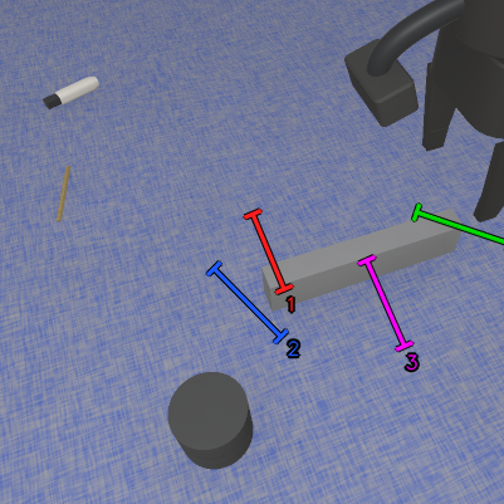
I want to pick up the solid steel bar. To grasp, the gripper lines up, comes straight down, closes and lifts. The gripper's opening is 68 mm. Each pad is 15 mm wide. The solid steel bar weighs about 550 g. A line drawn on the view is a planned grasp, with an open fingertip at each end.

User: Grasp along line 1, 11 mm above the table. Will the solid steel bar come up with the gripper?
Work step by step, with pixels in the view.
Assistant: Open fingertips: (252, 214) and (284, 289)
Way in: a finger hits the solid steel bar at (294, 271).
Answer: No
